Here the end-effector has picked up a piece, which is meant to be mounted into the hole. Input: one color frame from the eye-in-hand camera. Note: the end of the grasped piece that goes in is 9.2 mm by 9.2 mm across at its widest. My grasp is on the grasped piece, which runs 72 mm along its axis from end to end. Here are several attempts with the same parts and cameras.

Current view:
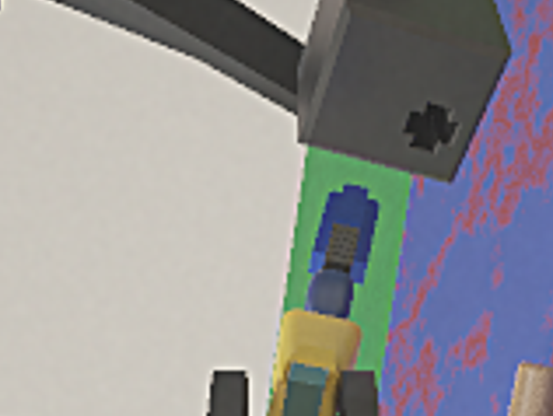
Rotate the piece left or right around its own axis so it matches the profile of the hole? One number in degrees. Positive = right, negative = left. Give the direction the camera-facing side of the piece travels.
+8.4
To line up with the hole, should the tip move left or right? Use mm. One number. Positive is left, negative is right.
-16.0
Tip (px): (353, 203)

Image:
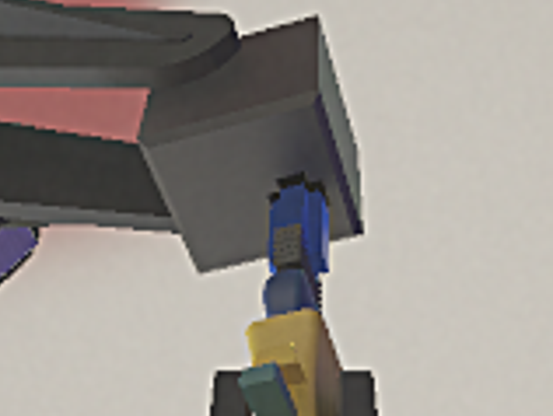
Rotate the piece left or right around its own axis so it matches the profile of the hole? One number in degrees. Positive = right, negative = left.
0.0
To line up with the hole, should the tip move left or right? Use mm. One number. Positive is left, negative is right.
+0.1
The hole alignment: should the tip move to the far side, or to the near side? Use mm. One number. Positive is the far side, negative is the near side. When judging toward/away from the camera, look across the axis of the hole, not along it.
0.0
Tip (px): (299, 204)

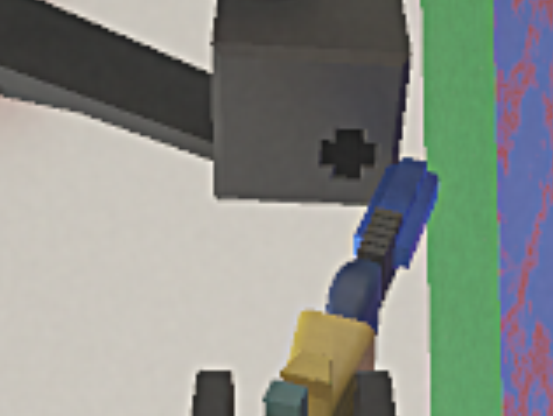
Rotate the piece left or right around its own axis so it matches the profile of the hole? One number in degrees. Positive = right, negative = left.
+1.8
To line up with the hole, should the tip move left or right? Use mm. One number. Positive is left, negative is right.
+10.8
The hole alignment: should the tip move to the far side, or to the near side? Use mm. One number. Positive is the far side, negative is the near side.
-1.9
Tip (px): (414, 176)

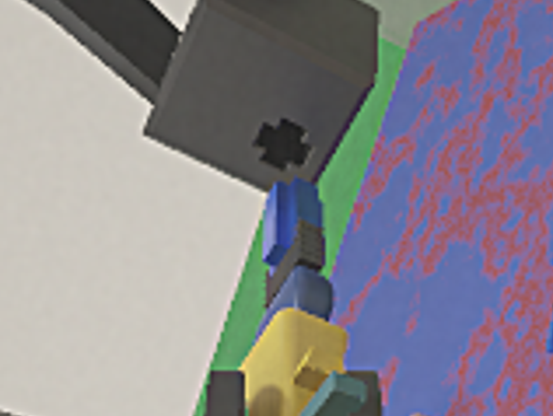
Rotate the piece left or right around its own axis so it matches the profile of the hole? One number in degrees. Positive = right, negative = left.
-1.9
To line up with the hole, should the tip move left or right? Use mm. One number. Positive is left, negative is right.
+3.3
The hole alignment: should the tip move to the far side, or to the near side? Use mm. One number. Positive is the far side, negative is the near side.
-3.5
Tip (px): (294, 196)

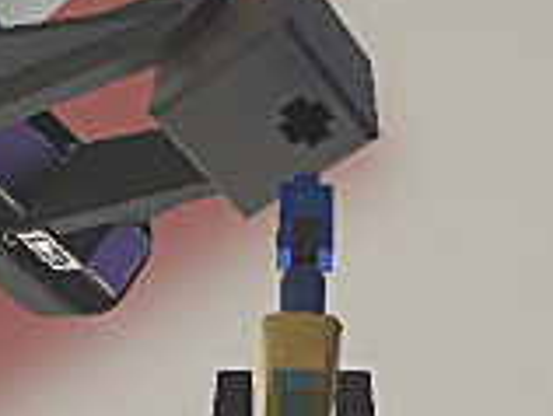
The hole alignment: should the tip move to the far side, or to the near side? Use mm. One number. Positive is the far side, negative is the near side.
-2.7
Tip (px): (307, 191)

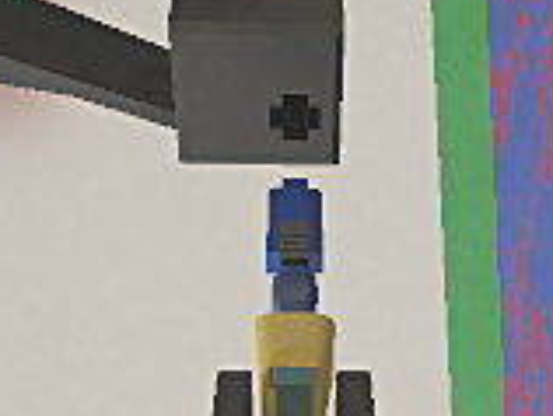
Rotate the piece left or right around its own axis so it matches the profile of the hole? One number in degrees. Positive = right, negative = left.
0.0
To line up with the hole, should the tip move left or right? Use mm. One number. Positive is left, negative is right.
0.0
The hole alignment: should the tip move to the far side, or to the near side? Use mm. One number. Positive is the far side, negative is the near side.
0.0
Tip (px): (295, 196)

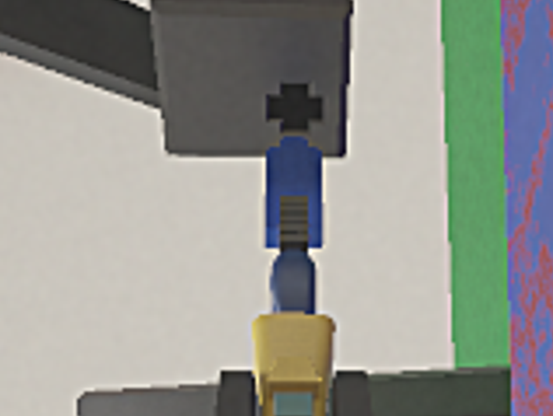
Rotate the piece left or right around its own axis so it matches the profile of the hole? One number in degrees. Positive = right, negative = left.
0.0
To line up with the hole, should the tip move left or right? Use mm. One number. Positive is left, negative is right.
-0.3
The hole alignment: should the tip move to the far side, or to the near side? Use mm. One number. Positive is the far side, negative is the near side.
-2.7
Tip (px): (293, 154)

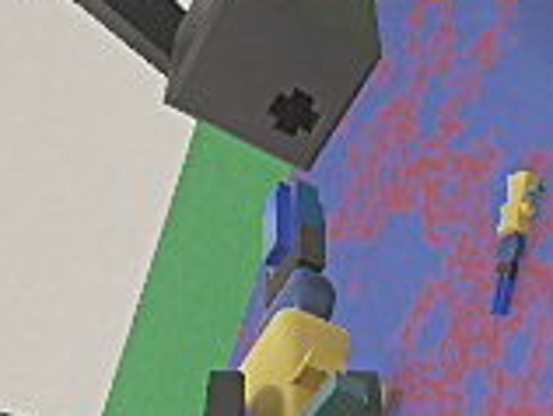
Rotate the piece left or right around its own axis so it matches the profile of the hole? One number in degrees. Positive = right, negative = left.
0.0
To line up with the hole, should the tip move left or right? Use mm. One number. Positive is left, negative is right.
0.0
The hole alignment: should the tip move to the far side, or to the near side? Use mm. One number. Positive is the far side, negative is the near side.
0.0
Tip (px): (295, 198)
